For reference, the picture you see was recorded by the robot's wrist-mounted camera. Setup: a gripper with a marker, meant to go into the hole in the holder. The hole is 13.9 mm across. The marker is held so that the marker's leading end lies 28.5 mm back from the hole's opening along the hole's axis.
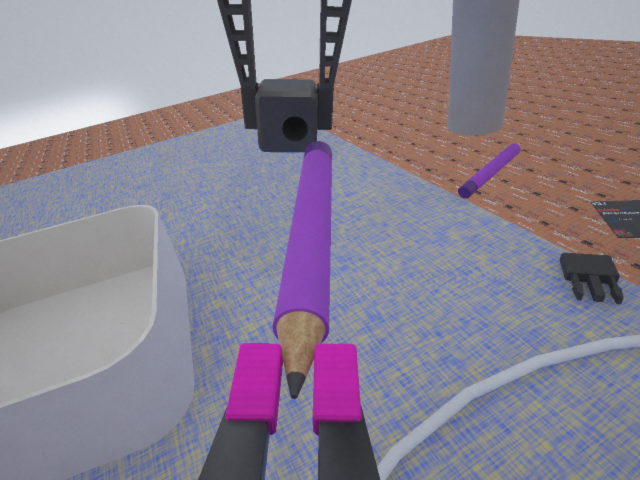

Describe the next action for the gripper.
Swing the marker's rear end 4 degrees right, pivoting on its leading end. Move the marker 12 mm left and 2 mm closer to the camera. Then slide it straight in.
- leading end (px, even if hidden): (318, 153)
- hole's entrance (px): (295, 129)
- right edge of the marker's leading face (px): (330, 153)
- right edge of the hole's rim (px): (307, 129)
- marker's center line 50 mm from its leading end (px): (313, 201)
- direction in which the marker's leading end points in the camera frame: [0.03, -0.55, 0.84]
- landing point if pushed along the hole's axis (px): (316, 133)
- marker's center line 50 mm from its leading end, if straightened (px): (322, 205)
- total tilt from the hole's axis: 4 degrees
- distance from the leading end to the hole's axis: 12 mm
